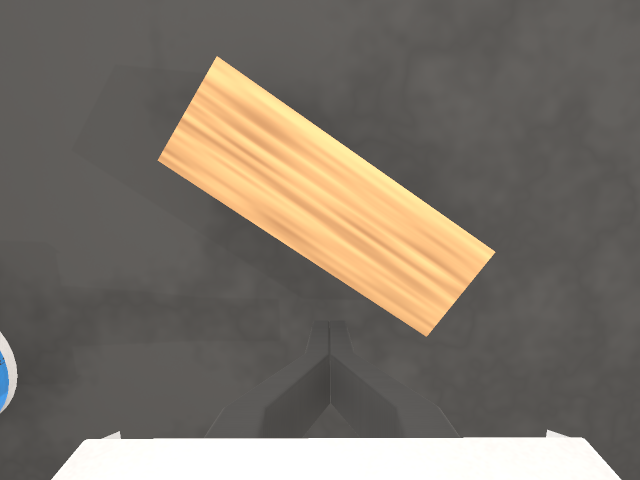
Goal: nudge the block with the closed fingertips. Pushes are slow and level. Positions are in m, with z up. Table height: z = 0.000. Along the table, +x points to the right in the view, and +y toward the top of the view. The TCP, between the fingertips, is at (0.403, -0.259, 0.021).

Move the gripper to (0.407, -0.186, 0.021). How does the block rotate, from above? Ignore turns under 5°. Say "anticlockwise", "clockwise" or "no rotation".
anticlockwise

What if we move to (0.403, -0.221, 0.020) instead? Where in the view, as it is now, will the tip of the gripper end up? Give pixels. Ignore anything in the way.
(330, 249)

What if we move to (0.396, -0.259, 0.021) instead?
(312, 343)
